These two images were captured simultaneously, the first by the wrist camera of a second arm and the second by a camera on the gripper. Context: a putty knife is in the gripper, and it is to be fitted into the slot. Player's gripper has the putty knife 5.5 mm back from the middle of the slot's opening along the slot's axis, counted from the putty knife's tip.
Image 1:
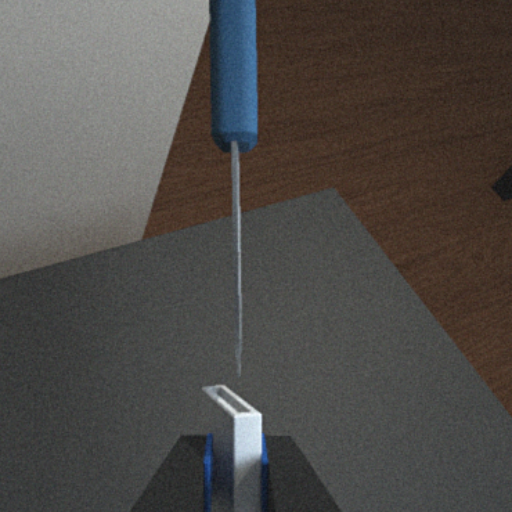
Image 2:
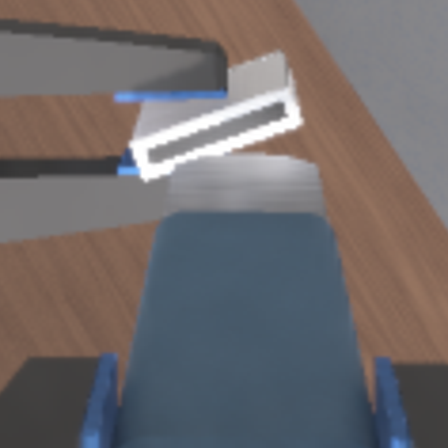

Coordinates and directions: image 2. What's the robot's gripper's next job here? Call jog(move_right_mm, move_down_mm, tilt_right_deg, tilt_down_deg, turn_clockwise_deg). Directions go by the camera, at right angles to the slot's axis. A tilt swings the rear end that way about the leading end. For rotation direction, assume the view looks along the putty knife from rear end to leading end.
jog(-4.5, -2.3, 0, 1, -20)
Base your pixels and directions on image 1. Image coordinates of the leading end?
[239, 371]
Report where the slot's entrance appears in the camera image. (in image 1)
[228, 398]
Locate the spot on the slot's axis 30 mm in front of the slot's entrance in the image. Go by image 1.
[228, 270]
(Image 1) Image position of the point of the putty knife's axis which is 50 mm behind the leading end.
[235, 164]
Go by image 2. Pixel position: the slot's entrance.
[216, 133]
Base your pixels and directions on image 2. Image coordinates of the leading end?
[244, 156]
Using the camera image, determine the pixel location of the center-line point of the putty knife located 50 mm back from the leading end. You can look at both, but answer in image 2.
[244, 242]
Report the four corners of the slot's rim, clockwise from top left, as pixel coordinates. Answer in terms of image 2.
[143, 149], [282, 99], [289, 117], [150, 167]
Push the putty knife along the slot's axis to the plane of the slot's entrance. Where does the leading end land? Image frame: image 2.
[244, 148]
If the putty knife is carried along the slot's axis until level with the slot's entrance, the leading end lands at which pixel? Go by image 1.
[239, 393]
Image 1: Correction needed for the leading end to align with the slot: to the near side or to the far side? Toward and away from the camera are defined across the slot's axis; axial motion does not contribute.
Near side
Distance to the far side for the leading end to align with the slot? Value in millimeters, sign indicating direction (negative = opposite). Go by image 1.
-4
